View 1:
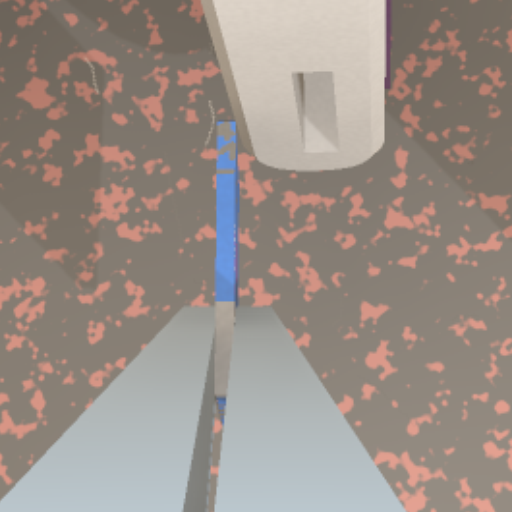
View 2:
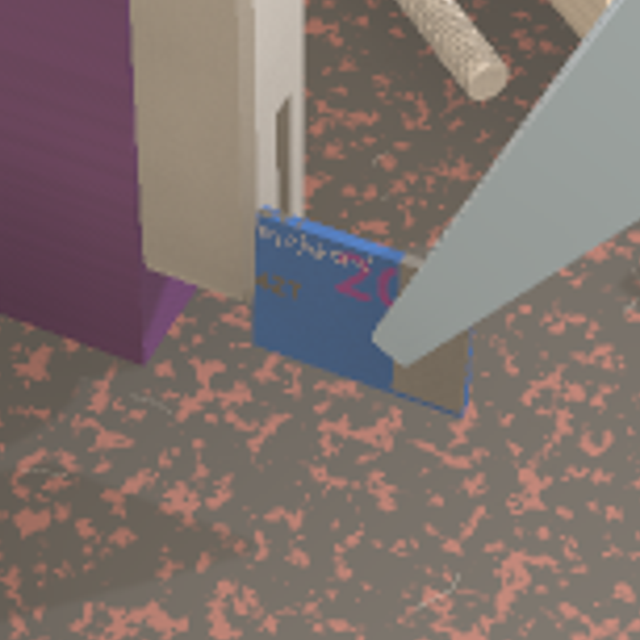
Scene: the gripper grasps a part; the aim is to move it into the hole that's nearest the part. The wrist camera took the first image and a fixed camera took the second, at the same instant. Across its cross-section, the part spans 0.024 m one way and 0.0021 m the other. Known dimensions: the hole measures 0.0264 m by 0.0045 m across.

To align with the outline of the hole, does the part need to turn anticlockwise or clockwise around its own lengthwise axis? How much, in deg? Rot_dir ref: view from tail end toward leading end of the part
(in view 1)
Anticlockwise, 4.7 degrees

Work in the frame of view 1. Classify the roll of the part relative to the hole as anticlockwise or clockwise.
Clockwise

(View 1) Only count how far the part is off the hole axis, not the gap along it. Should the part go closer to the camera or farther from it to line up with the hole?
Closer

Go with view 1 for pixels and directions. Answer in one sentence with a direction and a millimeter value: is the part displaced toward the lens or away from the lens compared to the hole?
It is displaced 10.2 mm away from the lens.
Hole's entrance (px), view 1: (317, 115)
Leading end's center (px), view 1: (229, 153)
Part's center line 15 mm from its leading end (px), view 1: (228, 271)
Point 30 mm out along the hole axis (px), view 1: (320, 369)
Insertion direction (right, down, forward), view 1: [0.00, -0.96, 0.27]
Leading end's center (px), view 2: (257, 275)
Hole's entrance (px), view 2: (284, 172)
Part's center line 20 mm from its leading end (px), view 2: (389, 321)
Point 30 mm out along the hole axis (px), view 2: (482, 237)
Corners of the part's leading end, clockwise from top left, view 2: (262, 205), (258, 335), (252, 344), (255, 214)
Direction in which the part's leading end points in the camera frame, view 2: [-0.90, -0.25, 0.35]
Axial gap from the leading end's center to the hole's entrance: 1.2 mm
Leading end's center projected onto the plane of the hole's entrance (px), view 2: (249, 273)
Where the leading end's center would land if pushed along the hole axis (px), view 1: (229, 144)
